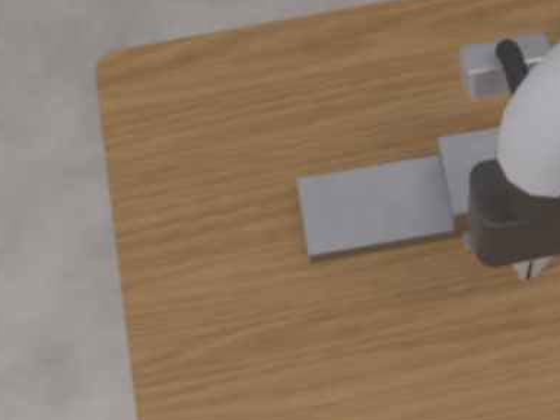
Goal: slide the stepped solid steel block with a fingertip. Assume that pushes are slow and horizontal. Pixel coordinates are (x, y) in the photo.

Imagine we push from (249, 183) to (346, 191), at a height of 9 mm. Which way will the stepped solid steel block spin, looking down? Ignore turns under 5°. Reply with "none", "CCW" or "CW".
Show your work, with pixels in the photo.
In the photo, it goes mostly right.
The center of mass is at (432, 194). Projected to the push's height, it's at (433, 198).
The push's line passes through the center of mass.
Pushing right, through the center of mass, slides it with almost no turn.
Answer: none
